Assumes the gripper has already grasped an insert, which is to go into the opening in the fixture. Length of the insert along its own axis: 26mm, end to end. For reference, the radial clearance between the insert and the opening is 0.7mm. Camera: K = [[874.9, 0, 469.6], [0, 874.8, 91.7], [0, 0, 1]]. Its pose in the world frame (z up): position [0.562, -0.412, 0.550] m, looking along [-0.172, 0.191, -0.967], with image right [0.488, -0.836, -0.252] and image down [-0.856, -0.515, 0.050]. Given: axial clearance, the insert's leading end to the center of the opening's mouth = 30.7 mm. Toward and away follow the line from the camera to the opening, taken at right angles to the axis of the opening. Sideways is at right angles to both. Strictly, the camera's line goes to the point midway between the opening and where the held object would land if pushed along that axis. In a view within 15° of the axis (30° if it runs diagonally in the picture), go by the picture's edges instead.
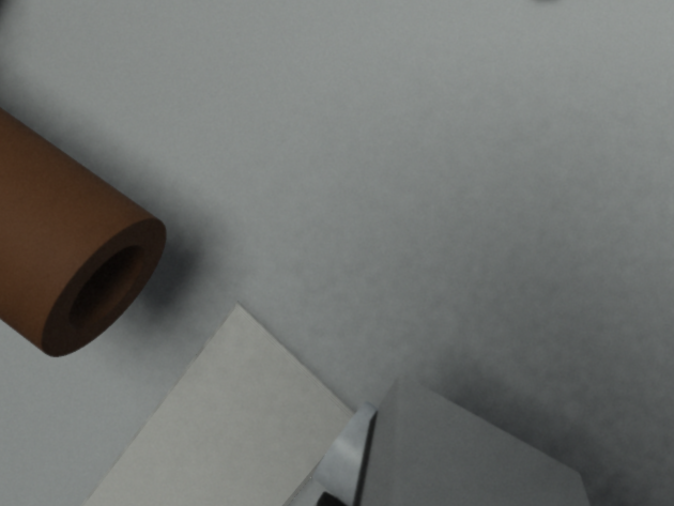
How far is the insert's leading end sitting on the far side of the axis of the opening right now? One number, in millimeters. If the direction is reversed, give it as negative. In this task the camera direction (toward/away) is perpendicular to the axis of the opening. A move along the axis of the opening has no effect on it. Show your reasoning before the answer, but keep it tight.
Leading end at (340, 438), opening at (108, 286)
Gap along the axis ≈ 30.7 mm
Pushed straight in, it lands at (123, 280)
Its miss has a component of 7.6 px to the far side
Scale that way ≈ 3.41 px/mm
Offset = 7.6 / 3.41 = 2.2 mm
Final answer: 2.2

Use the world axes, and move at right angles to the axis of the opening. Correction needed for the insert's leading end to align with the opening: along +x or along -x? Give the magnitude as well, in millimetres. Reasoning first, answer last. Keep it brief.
Move toward the bottom of the picture ≈ 1.5 mm, along [-0.84, 0.00, 0.55]
Move to the far side ≈ -2.2 mm, along [-0.55, 0.00, -0.84]
x: 1.5 × -0.84 + -2.2 × -0.55 = 0.0 mm
Final answer: 0.0 mm

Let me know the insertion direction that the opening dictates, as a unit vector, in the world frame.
[0.00, 1.00, 0.00]

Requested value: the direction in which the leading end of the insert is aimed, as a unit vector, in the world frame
[0.04, 1.00, 0.00]

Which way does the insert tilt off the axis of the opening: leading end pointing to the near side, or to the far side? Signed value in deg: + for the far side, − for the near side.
-1
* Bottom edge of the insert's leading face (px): (312, 477)
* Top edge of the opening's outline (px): (141, 247)
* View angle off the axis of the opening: 68°
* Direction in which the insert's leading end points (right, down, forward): [-0.82, -0.55, 0.18]
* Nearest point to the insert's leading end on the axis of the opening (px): (330, 450)
